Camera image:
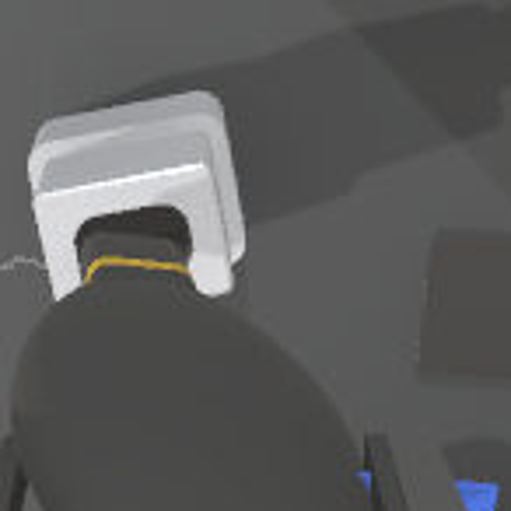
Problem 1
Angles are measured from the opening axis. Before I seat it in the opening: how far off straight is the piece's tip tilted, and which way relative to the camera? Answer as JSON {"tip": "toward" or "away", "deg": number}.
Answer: {"tip": "away", "deg": 2}
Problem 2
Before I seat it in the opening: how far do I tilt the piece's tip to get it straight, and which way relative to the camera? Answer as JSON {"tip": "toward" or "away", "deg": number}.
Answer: {"tip": "toward", "deg": 2}
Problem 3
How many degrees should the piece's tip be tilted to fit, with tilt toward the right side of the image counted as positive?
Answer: 7°
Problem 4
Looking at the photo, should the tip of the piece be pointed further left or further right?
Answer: It should be pointed further right.
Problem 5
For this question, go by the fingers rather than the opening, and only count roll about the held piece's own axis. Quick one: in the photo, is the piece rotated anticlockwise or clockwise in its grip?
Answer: It's rotated clockwise in its grip.
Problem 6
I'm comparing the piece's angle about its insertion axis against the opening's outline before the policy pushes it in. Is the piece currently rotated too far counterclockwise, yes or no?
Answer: No.
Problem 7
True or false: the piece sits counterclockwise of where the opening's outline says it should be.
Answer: False.
